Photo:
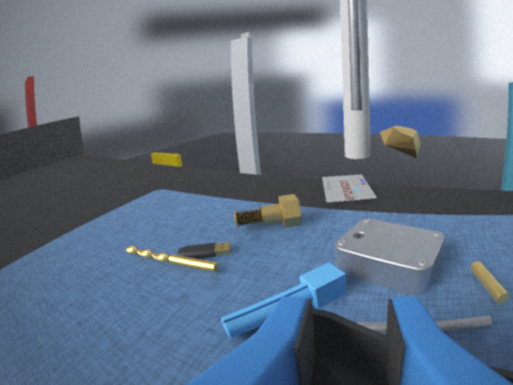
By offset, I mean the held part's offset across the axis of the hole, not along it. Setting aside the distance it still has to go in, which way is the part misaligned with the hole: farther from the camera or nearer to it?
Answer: Nearer
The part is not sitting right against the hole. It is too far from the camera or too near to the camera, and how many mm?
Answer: Too near to the camera, by 4 mm.
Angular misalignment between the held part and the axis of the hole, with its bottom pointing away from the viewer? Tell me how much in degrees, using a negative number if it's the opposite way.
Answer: 0
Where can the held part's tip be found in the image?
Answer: x=356, y=110
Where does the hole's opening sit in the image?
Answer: x=359, y=235
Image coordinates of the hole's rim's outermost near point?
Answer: x=359, y=238
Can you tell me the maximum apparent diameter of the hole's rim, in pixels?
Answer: 12
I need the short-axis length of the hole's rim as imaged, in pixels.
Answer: 6
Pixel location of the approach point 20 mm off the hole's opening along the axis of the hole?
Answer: x=358, y=208
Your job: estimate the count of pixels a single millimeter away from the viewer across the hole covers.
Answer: 0.7
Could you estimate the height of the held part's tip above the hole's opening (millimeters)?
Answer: 83
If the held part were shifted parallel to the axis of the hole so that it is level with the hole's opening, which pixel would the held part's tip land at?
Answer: x=359, y=238
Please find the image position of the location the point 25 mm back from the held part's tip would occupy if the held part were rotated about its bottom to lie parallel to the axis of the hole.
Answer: x=355, y=66
